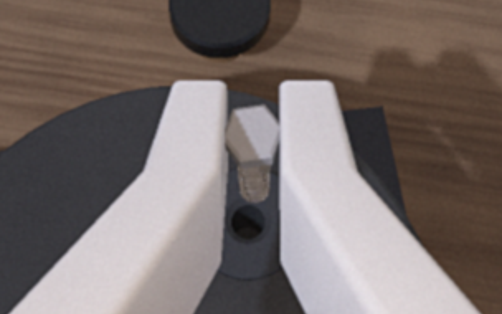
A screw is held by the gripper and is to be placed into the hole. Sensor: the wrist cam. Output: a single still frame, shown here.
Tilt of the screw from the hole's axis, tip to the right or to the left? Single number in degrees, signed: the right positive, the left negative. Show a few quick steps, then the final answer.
Tip at (254, 188)
30 mm back along its center line: (252, 131)
If it were straight, that would be at (258, 128)
The difference has a component of 6.0 px to the left
At about 5.91 px/mm, that's 6.0 / 5.91 = 1.0 mm
Its top leans asin(1.0 / 30) = 2° that way, so its tip points to the right
Final answer: 2
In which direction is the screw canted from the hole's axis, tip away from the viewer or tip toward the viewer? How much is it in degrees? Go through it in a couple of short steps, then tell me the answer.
Tip at (254, 188)
30 mm back along its center line: (252, 131)
If it were straight, that would be at (258, 128)
The difference has a component of 2.9 px toward the viewer
At about 5.65 px/mm, that's 2.9 / 5.65 = 0.5 mm
Its top leans asin(0.5 / 30) = 1° that way, so its tip points away from the viewer
Final answer: away, 1°
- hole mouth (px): (248, 220)
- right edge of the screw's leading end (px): (269, 188)
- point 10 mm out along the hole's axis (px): (248, 205)
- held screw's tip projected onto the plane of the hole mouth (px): (252, 224)
